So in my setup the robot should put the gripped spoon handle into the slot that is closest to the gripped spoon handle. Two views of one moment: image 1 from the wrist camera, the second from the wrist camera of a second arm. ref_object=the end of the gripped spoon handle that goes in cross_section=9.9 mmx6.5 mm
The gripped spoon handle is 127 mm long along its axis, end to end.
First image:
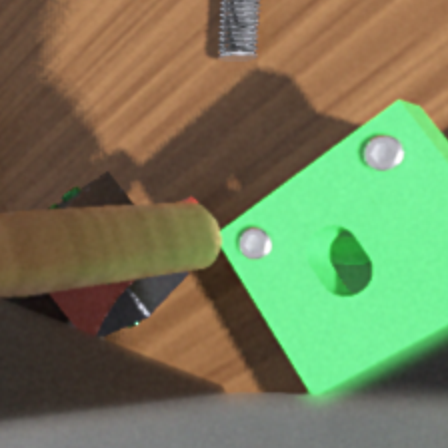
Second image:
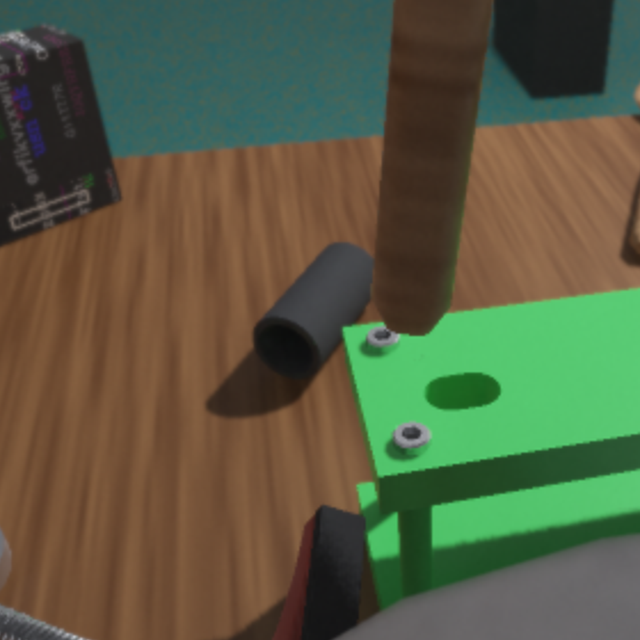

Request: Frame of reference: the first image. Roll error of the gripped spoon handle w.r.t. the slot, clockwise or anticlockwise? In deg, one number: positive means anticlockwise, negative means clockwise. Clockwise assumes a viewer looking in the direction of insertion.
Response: -18

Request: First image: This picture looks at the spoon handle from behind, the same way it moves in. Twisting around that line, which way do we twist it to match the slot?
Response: Counterclockwise.

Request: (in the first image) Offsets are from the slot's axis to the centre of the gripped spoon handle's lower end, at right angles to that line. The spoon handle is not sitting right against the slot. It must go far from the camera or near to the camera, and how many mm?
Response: Near to the camera, by 10.9 mm.

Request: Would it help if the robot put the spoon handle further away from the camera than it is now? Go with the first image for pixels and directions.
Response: No

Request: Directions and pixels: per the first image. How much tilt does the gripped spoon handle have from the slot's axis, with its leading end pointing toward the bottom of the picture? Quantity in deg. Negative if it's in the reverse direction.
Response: -5

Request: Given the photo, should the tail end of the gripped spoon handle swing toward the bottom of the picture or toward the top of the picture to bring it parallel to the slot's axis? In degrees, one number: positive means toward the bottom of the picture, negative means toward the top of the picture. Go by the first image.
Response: -5

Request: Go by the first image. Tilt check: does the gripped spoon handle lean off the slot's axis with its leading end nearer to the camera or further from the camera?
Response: further

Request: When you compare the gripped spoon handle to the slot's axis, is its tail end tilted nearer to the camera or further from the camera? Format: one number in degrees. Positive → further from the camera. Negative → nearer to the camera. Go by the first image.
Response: -5
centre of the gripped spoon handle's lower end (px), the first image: (207, 234)
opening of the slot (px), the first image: (338, 261)
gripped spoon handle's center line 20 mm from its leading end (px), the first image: (132, 241)
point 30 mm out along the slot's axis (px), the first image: (228, 254)
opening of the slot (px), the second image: (462, 390)
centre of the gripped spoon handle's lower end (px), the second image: (408, 326)
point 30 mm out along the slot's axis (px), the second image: (464, 205)
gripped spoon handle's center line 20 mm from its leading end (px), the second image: (424, 179)
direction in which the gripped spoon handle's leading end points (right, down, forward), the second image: [-0.13, 0.80, 0.59]
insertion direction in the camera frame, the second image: [-0.02, 0.78, 0.62]
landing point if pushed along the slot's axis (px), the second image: (412, 431)
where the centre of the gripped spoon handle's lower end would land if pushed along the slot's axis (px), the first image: (270, 239)
